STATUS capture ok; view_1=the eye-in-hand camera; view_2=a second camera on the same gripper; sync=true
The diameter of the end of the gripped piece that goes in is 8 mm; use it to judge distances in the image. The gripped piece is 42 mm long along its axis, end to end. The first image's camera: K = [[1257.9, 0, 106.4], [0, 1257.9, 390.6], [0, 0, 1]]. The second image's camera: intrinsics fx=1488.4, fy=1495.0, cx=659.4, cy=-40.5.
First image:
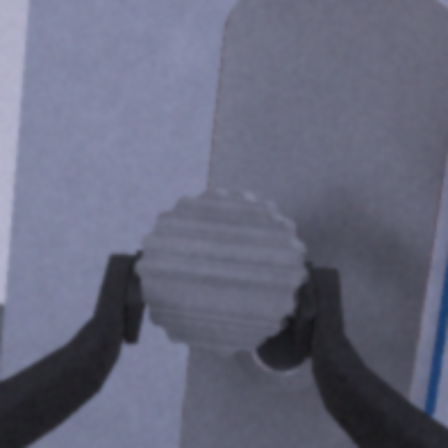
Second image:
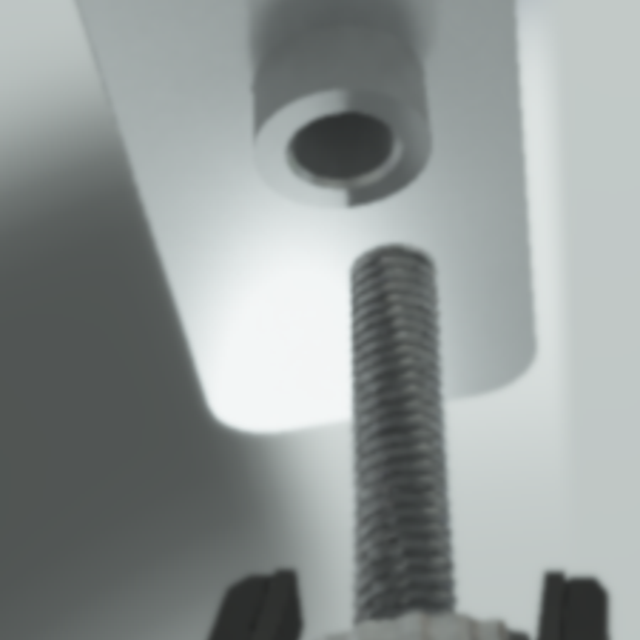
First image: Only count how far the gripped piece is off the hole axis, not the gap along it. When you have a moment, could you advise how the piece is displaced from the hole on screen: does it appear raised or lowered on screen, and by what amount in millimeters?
Raised, 13.2 mm

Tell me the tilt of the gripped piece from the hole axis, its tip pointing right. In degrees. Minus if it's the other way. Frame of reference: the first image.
-2
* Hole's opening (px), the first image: (281,343)
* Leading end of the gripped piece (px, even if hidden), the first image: (271,256)
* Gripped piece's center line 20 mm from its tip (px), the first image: (249,263)
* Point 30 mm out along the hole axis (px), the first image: (238,374)
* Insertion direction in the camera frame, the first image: [0.31, -0.16, 0.94]
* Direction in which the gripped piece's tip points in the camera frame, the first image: [0.27, -0.15, 0.95]
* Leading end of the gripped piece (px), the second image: (392,268)
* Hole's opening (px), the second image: (344,151)
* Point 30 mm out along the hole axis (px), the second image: (364,472)
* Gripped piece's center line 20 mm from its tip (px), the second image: (400,475)
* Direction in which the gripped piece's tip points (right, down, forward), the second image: [-0.16, -0.67, 0.72]
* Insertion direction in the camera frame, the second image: [-0.20, -0.65, 0.73]
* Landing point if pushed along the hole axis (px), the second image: (390,242)
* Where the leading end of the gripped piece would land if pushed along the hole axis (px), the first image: (275,255)

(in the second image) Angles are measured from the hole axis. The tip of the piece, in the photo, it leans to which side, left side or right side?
right

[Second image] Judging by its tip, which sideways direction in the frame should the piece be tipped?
Left
